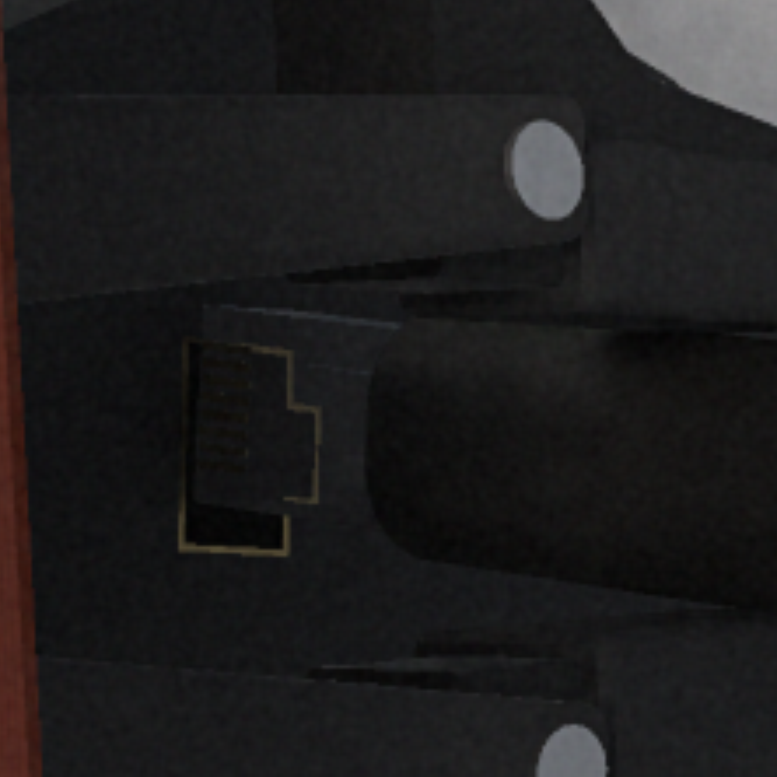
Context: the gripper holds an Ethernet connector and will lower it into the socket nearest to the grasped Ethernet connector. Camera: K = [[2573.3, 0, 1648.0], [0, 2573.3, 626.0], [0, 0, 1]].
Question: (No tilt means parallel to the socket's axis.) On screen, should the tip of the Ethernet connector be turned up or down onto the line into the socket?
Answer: down
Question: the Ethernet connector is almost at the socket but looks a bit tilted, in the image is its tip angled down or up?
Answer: its tip is angled up.
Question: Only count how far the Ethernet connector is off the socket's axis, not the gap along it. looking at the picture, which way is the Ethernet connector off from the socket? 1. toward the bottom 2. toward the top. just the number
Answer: 2
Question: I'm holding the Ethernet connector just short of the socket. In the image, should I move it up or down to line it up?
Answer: down
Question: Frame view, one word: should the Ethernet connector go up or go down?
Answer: down
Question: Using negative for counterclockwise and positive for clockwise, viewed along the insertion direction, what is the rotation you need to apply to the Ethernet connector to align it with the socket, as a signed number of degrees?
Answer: +4.8°
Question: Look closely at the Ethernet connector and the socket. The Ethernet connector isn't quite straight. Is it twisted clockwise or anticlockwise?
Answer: anticlockwise
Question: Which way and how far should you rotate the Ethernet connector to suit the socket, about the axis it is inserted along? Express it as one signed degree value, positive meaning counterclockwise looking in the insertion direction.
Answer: -4.8°
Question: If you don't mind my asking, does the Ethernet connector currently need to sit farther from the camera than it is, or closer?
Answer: farther
